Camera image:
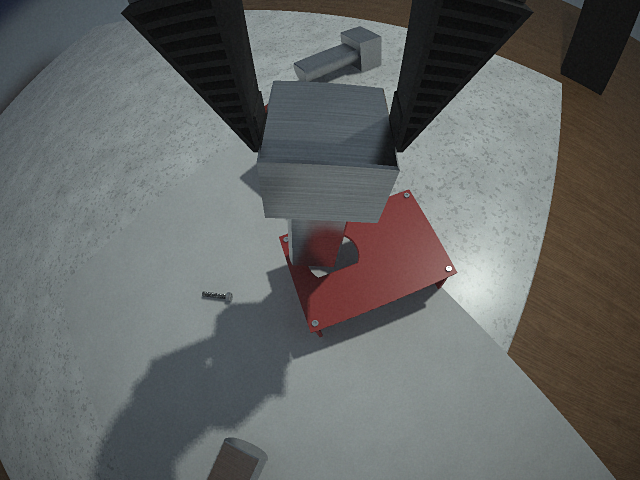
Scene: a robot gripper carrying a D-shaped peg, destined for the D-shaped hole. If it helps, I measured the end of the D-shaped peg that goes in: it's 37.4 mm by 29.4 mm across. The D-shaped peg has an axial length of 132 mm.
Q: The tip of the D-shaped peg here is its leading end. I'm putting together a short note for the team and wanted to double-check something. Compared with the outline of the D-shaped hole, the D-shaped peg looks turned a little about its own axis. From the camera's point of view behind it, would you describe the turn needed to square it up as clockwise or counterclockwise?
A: Counterclockwise

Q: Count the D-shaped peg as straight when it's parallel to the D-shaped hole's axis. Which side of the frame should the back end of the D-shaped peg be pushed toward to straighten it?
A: Left

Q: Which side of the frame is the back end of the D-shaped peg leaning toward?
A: Right

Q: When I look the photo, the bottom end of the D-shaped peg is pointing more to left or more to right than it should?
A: left

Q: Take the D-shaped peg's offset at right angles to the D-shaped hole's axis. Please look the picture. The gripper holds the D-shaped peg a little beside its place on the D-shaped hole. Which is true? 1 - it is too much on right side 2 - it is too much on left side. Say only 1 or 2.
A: 2
